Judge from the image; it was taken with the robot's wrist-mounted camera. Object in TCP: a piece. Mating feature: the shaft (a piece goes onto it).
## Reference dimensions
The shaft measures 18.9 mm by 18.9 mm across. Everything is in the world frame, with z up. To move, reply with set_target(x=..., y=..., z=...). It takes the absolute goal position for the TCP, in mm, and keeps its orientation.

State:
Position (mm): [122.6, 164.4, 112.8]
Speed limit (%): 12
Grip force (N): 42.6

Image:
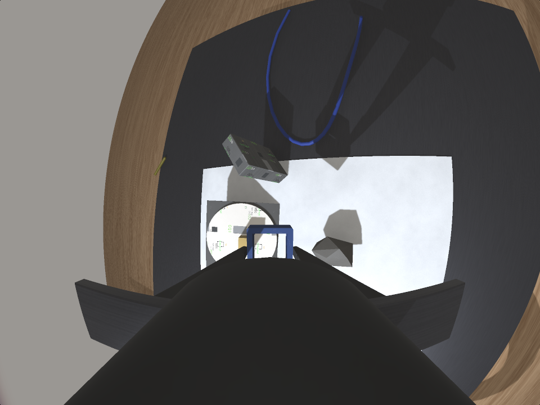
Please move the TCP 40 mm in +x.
set_target(x=162.6, y=164.4, z=112.8)
